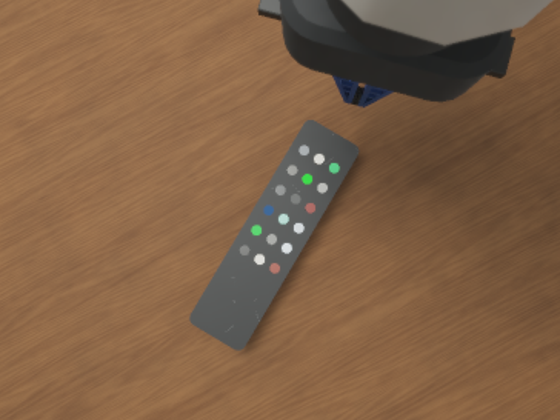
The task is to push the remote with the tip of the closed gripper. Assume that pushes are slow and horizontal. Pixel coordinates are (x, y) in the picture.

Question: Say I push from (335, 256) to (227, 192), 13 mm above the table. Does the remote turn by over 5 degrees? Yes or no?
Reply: Yes
